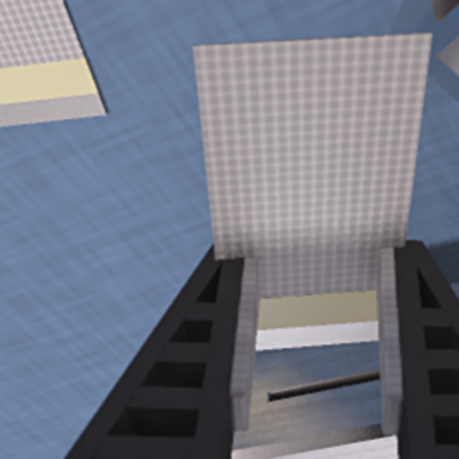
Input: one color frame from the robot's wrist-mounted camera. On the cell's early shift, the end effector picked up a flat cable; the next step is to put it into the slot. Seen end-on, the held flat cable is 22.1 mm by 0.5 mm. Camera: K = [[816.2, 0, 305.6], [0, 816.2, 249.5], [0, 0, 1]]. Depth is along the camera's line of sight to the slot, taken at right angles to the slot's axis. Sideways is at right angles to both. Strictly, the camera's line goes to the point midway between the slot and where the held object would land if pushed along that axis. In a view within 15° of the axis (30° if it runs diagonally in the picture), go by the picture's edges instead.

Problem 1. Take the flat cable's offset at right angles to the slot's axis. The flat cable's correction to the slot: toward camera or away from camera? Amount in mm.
Away from camera, 3 mm.

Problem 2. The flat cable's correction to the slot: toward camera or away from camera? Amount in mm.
Away from camera, 3 mm.

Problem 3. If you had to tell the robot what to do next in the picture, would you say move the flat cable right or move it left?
I'd say move it right.

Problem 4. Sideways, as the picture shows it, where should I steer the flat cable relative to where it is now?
Further right

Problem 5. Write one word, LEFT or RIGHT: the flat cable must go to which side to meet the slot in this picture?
RIGHT

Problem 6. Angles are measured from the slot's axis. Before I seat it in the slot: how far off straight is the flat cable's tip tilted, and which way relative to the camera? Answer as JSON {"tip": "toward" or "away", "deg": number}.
{"tip": "away", "deg": 10}

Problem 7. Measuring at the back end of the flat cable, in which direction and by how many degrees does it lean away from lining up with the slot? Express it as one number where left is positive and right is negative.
-19°

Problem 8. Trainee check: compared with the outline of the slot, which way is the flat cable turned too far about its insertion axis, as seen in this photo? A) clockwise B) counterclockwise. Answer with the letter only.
B

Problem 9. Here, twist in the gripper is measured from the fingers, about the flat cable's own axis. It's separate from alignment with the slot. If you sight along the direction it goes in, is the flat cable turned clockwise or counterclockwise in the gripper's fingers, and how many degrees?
Counterclockwise, 8 degrees

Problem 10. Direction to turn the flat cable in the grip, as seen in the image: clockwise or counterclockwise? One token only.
clockwise

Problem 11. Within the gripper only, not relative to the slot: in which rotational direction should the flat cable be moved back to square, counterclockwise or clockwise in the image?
Clockwise
